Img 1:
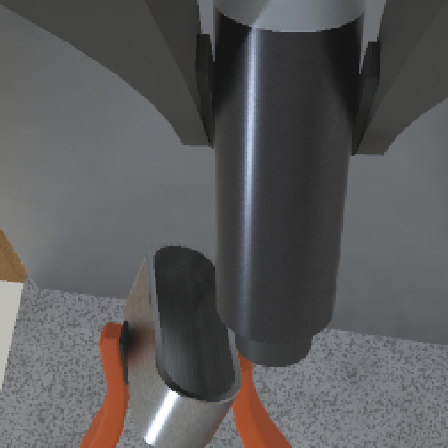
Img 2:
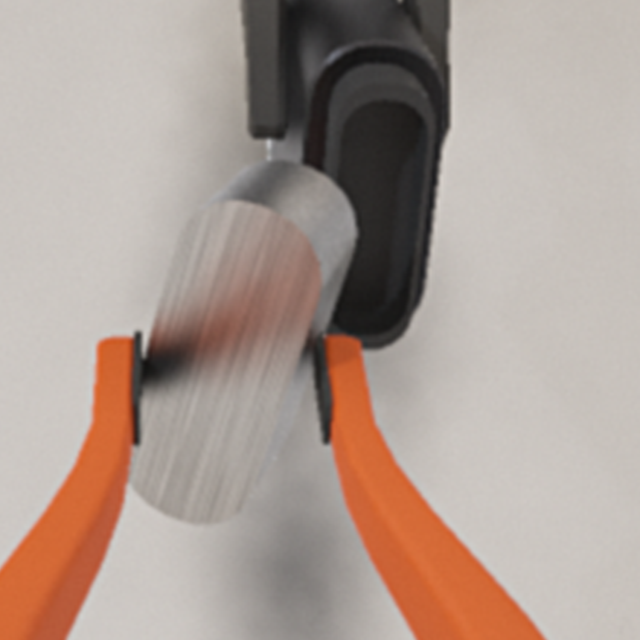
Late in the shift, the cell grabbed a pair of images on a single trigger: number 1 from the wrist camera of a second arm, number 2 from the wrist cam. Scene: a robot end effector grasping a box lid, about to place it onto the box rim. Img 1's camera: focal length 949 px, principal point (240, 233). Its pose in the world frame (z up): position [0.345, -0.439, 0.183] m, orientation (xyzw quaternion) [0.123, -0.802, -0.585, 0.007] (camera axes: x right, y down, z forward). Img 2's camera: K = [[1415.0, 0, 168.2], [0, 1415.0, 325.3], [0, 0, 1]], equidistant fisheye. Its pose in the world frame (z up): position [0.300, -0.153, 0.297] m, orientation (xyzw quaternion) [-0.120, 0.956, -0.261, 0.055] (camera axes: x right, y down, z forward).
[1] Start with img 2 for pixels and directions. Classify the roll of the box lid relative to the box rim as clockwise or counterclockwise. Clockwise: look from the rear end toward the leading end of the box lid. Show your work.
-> Across its leading end, its midline runs from (193, 293) to (320, 346)
Matched to the box rim, that would run from (191, 306) to (323, 332)
So it's rolled about 12° clockwise
=> clockwise

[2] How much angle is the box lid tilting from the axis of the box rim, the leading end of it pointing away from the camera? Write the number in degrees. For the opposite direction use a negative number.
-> 7

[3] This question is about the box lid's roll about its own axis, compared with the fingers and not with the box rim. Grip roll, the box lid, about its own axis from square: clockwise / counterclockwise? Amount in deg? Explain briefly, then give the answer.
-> Across its leading end, its midline runs from (193, 293) to (320, 346)
Square in the fingers, that would run from (191, 309) to (323, 330)
So it's rolled about 15° clockwise
=> 15° clockwise

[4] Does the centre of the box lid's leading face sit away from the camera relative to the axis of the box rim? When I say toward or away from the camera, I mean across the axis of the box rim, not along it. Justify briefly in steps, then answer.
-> Img 2: leading end at (256, 319), box rim at (376, 222)
Img 1: leading end at (192, 315), box rim at (276, 286)
Let g be the gap along the axis, d the offset away from img 2's camera, and s the offset to the right in img 2
s ≈ -18.6 mm
In img 2 it looks 7.6 mm out along the axis: 0.42 g + 0.9 d + 0.1 s = 7.6
In img 1 it looks 7.0 mm out along the axis: 0.73 g - 0.66 d + 0.18 s = 7.0
Solving: g = 16.7 mm, d = 2.7 mm
=> yes

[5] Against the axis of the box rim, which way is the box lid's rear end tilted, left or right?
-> left

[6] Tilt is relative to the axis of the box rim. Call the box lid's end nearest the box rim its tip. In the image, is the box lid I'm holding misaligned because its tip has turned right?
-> Yes
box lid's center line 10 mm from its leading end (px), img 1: (177, 346)
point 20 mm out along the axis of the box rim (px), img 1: (273, 357)
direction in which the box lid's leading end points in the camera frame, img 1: [0.36, -0.72, -0.59]
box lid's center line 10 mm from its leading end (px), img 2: (232, 350)
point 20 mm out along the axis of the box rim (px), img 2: (395, 284)
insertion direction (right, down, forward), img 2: [0.01, -0.46, 0.89]
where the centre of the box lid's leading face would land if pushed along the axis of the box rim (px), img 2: (251, 265)
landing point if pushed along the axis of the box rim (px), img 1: (190, 255)

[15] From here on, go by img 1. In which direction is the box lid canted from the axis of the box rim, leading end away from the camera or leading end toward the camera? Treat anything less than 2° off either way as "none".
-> none
